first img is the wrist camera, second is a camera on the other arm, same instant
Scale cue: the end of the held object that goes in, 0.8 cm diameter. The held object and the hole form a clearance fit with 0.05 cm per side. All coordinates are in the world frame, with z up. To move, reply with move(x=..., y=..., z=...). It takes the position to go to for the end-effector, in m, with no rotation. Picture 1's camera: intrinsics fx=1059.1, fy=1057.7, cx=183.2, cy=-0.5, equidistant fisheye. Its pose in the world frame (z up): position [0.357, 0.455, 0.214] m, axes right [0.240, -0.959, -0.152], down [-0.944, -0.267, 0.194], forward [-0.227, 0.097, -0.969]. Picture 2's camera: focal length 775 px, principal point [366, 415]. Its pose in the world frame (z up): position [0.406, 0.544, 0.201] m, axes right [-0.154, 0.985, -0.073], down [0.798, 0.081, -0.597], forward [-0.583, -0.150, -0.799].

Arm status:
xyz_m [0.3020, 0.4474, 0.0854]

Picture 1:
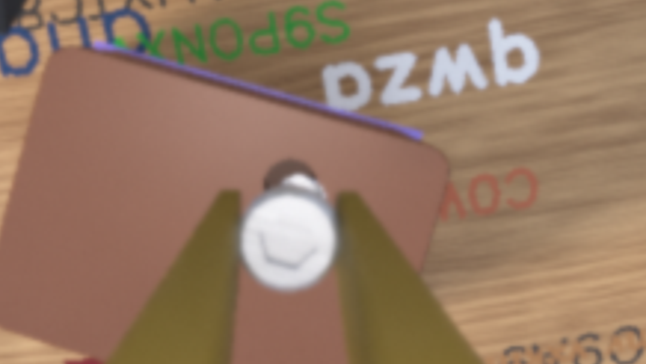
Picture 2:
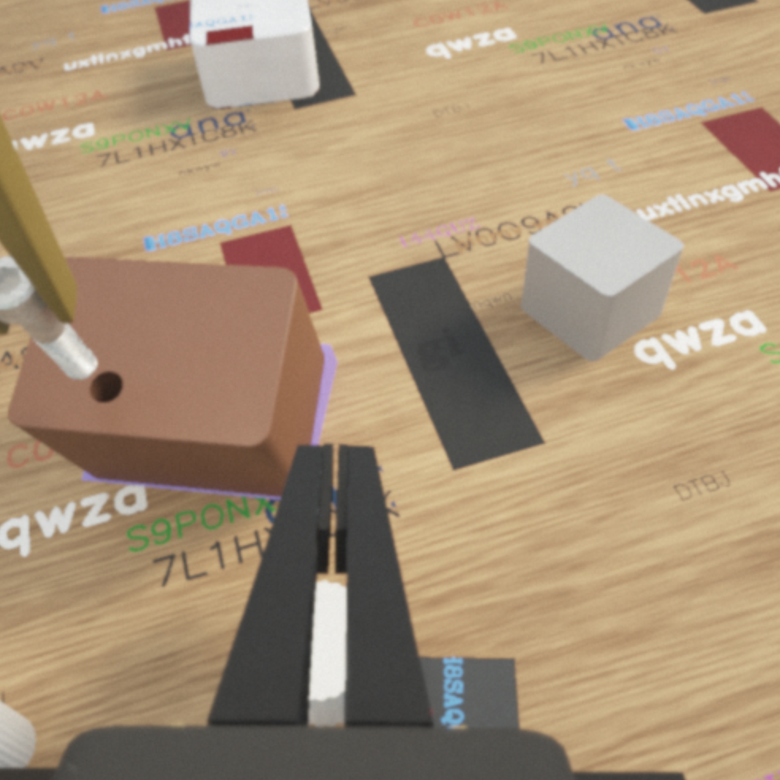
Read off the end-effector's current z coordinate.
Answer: 0.0854
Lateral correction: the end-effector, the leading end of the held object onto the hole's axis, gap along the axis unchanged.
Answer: move(x=0.3026, y=0.4490, z=0.0852)
